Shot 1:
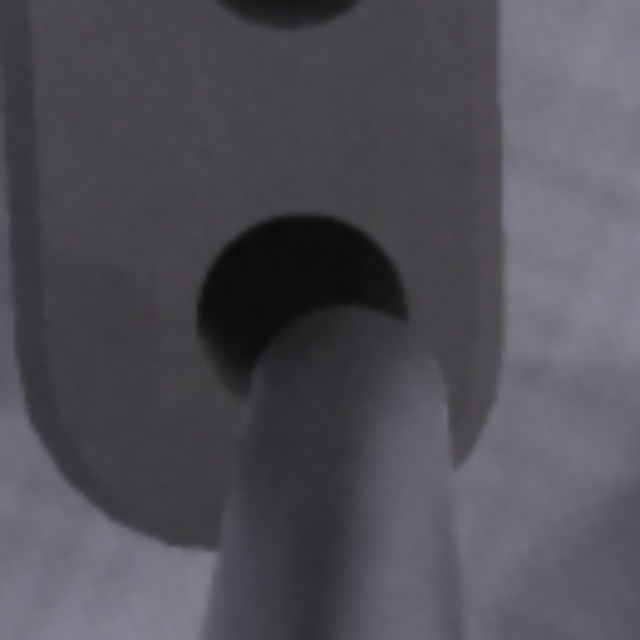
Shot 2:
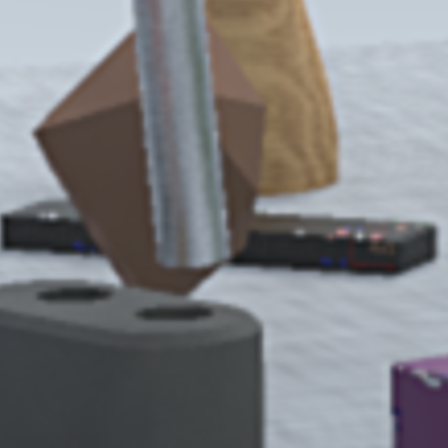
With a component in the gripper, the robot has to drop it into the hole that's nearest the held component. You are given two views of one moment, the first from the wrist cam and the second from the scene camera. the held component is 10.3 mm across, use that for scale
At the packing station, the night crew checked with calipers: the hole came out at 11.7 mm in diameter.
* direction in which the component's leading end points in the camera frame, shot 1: [0.10, -0.16, 0.98]
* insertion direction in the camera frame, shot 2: [0.02, 0.99, 0.13]
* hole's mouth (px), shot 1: [302, 317]
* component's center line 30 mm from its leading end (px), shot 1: [338, 577]
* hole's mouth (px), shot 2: [174, 313]
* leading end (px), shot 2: [194, 258]
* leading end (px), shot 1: [347, 401]
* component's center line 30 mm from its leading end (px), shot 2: [173, 56]
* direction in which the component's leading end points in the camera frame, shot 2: [0.10, 0.98, 0.19]
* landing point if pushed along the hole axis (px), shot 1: [333, 364]

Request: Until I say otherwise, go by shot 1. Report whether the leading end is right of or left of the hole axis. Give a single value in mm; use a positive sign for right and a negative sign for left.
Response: 1.8

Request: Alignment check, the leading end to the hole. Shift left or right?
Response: left

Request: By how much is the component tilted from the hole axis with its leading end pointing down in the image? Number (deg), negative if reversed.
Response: 0

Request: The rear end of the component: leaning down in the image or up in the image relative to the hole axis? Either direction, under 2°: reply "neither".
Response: neither
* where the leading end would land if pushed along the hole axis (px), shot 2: [195, 314]

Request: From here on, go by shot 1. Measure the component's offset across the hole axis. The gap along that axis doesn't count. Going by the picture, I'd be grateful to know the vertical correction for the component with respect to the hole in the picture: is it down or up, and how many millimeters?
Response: Up, 2.7 mm
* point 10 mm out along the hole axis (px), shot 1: [317, 359]

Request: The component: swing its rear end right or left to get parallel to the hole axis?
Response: right

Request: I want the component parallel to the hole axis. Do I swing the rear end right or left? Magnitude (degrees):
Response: right, 6°
